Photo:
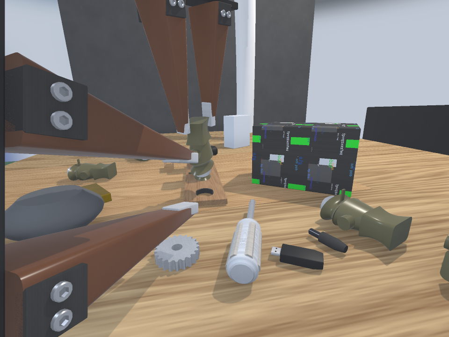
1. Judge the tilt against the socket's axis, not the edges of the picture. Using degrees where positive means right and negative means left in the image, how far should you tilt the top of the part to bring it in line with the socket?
4.2°

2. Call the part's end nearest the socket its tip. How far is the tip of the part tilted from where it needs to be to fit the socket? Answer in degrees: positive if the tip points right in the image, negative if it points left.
+4.2°

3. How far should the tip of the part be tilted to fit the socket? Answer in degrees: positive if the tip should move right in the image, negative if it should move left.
-4.2°

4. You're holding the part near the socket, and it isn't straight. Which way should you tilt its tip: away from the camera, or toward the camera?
toward

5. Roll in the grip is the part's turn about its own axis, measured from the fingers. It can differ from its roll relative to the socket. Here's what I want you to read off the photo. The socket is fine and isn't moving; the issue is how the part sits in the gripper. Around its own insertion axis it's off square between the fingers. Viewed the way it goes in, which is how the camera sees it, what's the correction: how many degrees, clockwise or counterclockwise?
26.3 degrees clockwise

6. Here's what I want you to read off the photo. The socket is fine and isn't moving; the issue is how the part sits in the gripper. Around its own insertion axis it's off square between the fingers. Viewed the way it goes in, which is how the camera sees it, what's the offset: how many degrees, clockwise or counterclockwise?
26.3 degrees counterclockwise

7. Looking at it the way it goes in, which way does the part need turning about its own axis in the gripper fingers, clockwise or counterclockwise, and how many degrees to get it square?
26.3° clockwise

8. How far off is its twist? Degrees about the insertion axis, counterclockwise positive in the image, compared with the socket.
-20.8

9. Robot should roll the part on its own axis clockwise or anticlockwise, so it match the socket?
anticlockwise

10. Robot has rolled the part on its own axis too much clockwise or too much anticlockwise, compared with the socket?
clockwise
